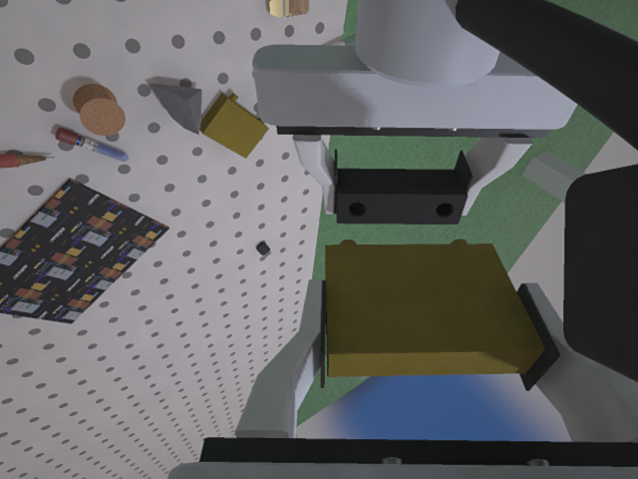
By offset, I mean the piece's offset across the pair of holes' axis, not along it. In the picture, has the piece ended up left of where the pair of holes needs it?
Yes

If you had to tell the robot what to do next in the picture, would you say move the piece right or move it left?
I'd say move it right.

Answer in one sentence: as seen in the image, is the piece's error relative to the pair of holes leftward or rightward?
Its error is leftward.

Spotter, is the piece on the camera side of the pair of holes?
Yes

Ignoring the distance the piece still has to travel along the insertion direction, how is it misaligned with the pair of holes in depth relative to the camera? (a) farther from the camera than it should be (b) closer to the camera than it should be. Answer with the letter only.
b

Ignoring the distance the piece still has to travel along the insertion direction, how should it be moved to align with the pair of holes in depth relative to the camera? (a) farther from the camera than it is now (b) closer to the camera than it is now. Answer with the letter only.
a
